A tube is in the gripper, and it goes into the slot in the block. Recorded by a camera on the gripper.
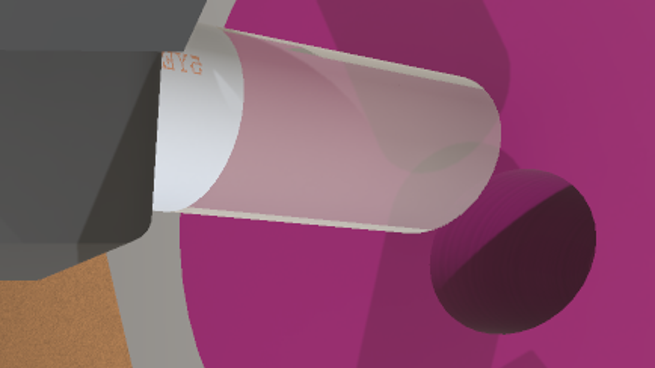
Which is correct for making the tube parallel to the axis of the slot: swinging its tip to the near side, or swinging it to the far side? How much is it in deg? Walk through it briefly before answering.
If it were straight, the tube would be seen about 38° from end-on
It's seen about 38° from end-on
Its back end leans 38 - 38 = 0°
So: 0 deg
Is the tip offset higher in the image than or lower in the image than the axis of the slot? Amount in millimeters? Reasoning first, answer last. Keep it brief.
Tip at (428, 156), slot at (505, 253)
Gap along the axis ≈ 9.2 mm
Pushed straight in, it lands at (465, 161)
Its miss has a component of 87.3 px toward the top of the picture
Scale that way ≈ 6.38 px/mm
Offset = 87.3 / 6.38 = 13.7 mm
So: Higher, 13.7 mm
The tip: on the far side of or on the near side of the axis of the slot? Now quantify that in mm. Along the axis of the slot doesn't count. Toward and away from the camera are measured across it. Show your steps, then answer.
Tip at (428, 156), slot at (505, 253)
Gap along the axis ≈ 9.2 mm
Pushed straight in, it lands at (465, 161)
Its miss has a component of 65.3 px to the far side
Scale that way ≈ 5.7 px/mm
Offset = 65.3 / 5.7 = 11.5 mm
So: Far side, 11.5 mm
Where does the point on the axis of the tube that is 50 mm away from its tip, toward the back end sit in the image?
(187, 121)
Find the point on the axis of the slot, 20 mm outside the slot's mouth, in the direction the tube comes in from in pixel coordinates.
(421, 246)
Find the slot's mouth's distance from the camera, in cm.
16.5 cm
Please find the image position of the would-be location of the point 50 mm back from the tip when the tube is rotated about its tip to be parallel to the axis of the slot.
(187, 121)
